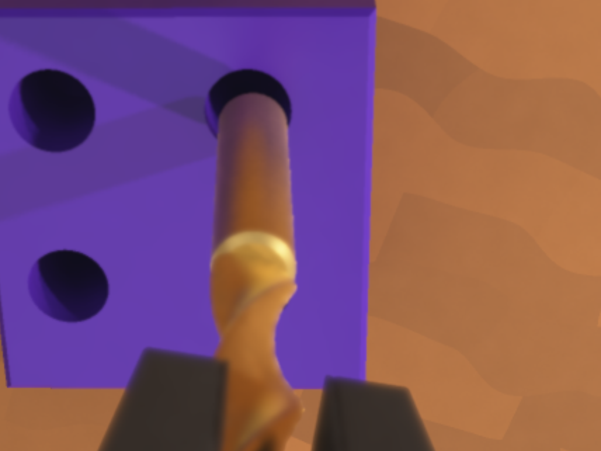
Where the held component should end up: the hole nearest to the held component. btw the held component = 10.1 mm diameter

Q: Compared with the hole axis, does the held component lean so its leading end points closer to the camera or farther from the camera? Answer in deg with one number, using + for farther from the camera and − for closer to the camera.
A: -2
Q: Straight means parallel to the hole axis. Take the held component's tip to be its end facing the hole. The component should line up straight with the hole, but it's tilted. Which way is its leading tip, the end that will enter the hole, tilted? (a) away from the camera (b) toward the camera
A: b
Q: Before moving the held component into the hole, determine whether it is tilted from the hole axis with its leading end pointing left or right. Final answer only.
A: Left
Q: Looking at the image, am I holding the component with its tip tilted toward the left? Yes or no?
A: Yes
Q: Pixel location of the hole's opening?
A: (248, 111)
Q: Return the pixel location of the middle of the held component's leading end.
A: (252, 123)
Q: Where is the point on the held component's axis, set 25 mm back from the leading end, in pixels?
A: (252, 194)
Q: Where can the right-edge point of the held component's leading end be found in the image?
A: (279, 126)
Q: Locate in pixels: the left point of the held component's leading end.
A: (225, 120)
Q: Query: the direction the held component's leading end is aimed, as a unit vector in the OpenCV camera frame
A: [-0.01, -0.51, 0.86]
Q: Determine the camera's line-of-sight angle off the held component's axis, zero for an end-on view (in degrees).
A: 22
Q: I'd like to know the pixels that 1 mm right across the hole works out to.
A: 6.6
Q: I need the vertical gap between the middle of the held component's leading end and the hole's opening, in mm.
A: 4.9
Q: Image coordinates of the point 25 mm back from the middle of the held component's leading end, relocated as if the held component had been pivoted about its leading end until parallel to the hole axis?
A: (245, 188)
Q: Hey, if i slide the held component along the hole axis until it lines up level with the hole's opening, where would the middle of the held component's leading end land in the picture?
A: (253, 112)
